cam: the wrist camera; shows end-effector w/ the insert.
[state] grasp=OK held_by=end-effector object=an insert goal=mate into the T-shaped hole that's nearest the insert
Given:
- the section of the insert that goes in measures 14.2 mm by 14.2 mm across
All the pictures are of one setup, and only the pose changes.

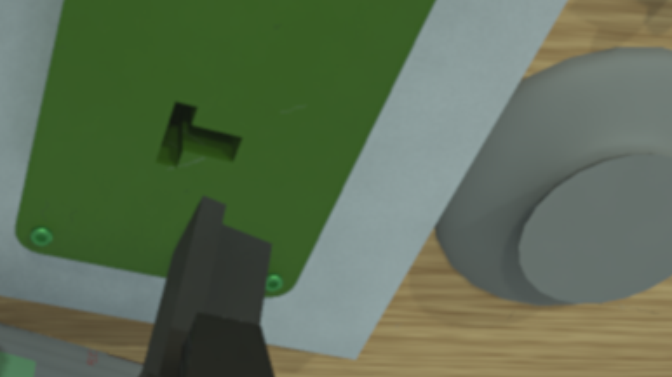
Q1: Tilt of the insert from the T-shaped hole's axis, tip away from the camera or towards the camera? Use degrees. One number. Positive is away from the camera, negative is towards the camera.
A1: -1
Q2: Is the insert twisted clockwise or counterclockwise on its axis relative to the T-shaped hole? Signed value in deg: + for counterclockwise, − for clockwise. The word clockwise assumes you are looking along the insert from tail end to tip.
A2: -5
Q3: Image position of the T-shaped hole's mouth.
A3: (201, 141)
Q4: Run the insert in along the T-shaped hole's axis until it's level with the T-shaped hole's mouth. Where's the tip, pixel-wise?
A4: (221, 145)
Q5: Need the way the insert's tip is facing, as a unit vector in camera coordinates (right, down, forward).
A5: [0.10, -0.66, 0.74]

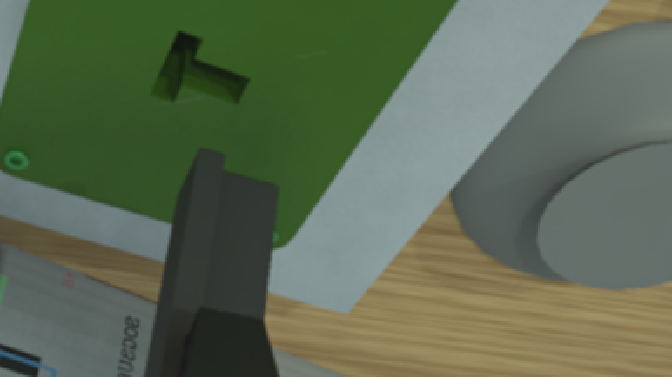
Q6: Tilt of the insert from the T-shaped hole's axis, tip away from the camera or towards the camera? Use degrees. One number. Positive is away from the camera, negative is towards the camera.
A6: -11
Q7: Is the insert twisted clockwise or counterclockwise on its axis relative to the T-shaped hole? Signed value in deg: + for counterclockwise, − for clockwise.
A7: +5
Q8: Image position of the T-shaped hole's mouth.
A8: (204, 77)
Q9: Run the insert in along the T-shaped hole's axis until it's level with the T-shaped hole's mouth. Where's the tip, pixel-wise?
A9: (235, 106)
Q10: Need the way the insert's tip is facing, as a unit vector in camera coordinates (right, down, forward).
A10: [0.10, -0.84, 0.53]

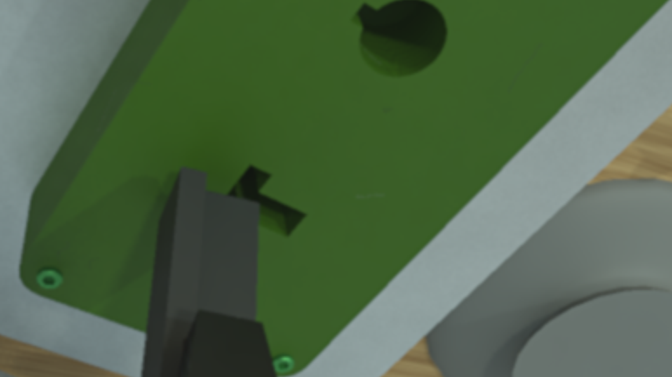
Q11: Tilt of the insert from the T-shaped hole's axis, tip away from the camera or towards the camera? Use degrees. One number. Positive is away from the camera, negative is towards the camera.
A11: -10
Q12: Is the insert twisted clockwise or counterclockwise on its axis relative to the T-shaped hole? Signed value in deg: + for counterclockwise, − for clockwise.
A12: +14
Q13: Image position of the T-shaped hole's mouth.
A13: (262, 210)
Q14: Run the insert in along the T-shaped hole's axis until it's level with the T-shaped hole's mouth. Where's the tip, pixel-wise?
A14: (211, 188)
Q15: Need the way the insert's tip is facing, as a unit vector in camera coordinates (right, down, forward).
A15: [0.02, -0.79, 0.62]

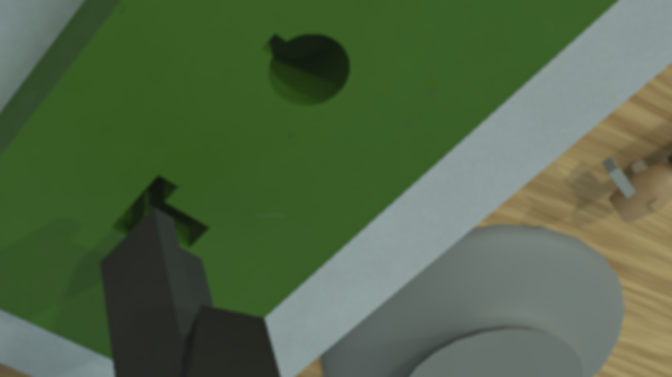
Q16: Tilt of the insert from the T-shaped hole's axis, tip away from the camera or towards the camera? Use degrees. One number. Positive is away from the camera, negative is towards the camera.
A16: -1
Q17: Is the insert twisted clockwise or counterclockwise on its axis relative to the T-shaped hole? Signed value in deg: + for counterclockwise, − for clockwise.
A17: -4
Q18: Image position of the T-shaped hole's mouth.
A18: (167, 220)
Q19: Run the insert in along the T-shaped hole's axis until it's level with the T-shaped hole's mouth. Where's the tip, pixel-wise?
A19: (158, 216)
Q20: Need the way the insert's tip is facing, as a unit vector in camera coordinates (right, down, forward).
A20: [-0.22, -0.65, 0.73]

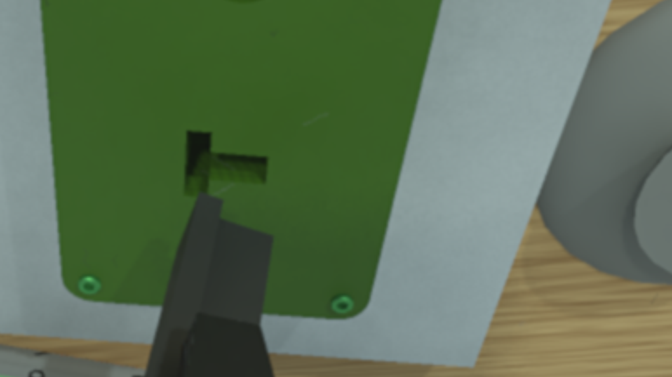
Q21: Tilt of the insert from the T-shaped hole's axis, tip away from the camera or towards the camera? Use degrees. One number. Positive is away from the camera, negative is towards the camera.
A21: -2
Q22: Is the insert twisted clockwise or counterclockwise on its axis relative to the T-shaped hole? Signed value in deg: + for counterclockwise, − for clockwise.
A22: -14
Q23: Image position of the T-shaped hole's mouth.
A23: (226, 167)
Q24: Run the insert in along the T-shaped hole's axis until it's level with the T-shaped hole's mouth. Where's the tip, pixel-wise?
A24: (231, 186)
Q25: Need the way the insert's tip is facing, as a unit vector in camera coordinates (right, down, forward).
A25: [0.11, -0.68, 0.73]

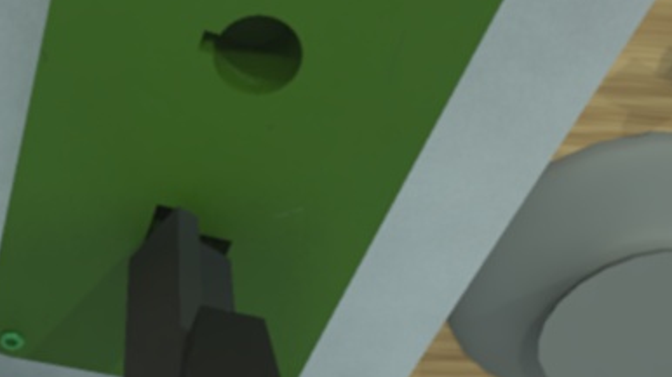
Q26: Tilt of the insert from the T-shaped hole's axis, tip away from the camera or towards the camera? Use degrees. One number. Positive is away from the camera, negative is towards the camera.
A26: 0
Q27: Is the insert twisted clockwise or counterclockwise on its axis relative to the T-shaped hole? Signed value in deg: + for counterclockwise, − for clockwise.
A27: -21
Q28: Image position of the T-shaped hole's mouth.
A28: (187, 245)
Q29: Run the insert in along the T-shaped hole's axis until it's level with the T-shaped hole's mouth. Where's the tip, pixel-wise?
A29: (187, 245)
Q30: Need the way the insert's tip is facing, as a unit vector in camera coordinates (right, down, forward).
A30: [-0.08, -0.64, 0.76]

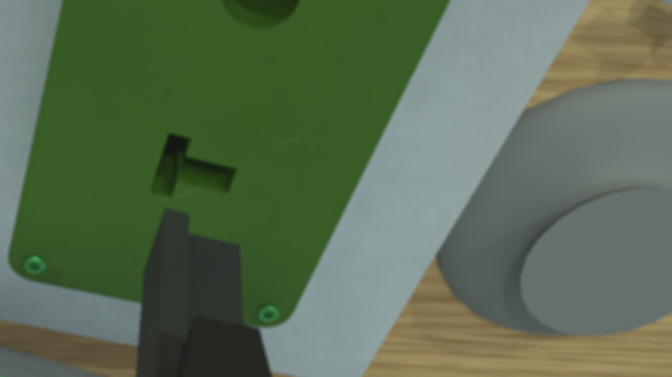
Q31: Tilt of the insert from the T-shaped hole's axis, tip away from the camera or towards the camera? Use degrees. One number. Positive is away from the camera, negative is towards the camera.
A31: 0
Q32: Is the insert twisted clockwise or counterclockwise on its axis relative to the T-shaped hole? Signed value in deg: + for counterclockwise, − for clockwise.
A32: 0
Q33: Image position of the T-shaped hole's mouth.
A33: (195, 172)
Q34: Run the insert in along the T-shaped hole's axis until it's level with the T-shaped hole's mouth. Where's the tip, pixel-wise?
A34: (195, 172)
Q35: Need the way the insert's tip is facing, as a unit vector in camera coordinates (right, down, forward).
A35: [-0.05, -0.64, 0.76]
